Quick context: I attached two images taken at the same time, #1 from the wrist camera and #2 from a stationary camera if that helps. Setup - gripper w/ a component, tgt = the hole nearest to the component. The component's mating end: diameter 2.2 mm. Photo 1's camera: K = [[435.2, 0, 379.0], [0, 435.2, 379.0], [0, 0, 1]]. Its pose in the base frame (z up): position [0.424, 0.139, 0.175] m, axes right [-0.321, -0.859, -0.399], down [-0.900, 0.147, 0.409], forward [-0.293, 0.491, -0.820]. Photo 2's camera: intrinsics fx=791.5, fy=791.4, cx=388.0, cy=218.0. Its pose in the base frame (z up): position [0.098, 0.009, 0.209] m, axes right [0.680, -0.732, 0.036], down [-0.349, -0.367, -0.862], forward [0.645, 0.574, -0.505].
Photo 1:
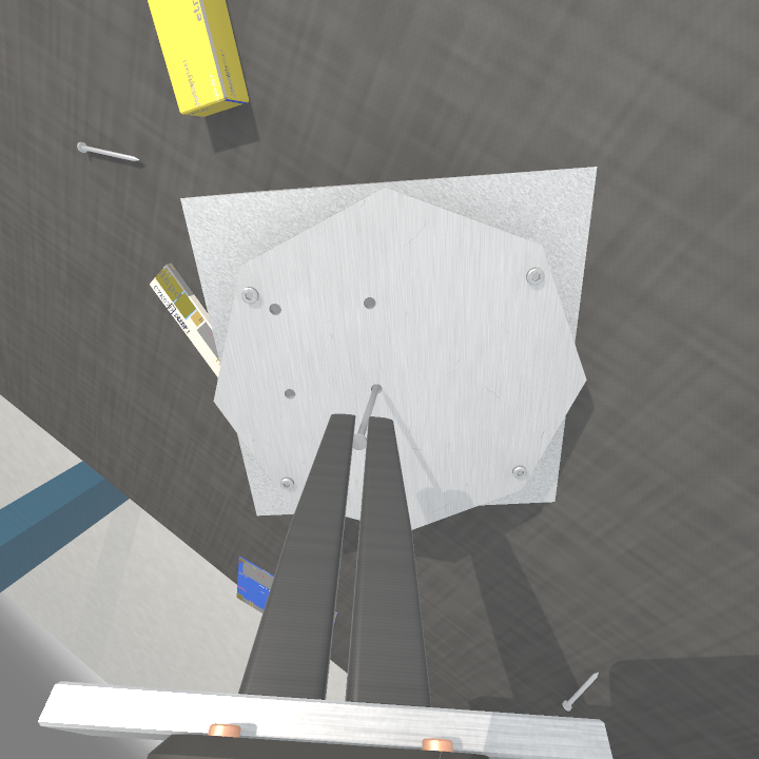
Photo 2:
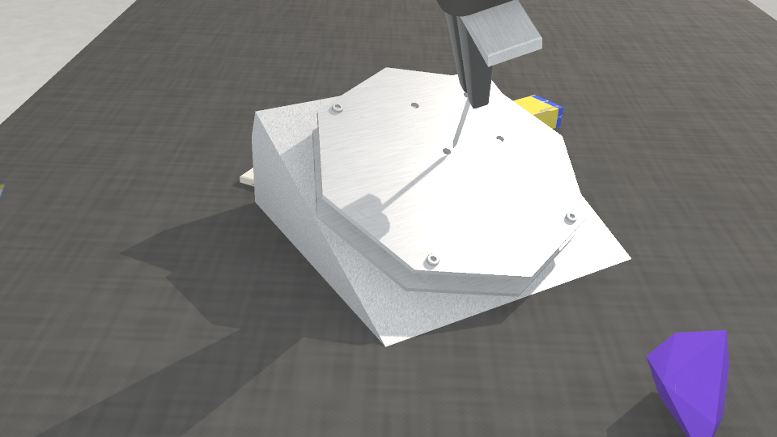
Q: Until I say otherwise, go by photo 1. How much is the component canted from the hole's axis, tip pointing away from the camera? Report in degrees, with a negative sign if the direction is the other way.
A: 1
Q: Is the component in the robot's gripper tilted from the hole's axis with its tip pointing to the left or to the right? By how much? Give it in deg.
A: Right, 7°
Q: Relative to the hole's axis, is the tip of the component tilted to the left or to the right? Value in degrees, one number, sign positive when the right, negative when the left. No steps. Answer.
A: 7
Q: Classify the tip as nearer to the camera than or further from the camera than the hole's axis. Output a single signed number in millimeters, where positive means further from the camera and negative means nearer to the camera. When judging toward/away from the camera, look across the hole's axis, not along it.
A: -3
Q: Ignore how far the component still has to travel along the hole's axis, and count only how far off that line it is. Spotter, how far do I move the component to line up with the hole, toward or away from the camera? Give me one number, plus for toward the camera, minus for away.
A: -3 mm
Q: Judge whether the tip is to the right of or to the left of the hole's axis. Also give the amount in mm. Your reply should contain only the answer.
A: 0 mm
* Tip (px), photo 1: (377, 384)
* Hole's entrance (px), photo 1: (376, 389)
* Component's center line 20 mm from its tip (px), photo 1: (369, 410)
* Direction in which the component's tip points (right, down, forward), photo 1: [0.13, -0.40, 0.91]
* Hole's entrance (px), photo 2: (446, 151)
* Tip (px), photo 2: (453, 148)
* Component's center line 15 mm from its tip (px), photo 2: (461, 123)
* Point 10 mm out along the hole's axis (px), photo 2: (453, 136)
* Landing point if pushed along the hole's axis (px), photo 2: (452, 150)
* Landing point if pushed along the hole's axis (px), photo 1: (377, 382)
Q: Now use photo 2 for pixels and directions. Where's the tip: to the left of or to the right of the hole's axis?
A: Right
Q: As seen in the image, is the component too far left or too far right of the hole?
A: Too far right
